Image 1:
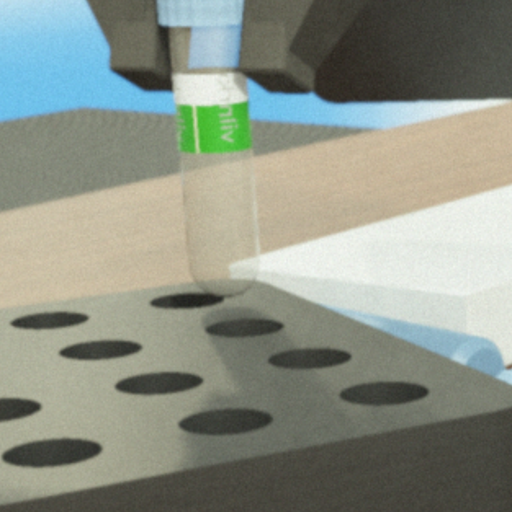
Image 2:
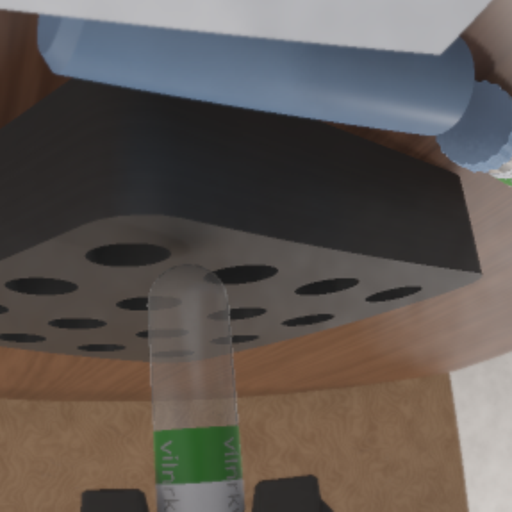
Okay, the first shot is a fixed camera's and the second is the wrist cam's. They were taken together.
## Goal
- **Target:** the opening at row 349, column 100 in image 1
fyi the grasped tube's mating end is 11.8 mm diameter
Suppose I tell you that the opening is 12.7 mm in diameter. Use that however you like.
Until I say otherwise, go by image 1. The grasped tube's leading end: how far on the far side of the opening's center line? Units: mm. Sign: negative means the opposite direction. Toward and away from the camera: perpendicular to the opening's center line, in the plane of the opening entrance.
25.5
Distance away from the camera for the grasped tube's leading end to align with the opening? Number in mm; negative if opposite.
-25.5
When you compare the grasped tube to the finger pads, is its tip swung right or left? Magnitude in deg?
0.0°
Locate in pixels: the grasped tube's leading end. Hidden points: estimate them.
x=226, y=296
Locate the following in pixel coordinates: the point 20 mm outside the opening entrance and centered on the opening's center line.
x=88, y=221
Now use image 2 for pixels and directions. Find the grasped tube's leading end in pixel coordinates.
x=185, y=266
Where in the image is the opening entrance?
x=149, y=303
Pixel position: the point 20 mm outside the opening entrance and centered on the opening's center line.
x=153, y=405
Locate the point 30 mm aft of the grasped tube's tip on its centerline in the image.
x=198, y=464
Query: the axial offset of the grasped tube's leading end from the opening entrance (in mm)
1.6 mm
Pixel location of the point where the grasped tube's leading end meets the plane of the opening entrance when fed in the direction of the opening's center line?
x=184, y=256
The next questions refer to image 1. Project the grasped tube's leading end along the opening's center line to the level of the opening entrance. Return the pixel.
x=227, y=305
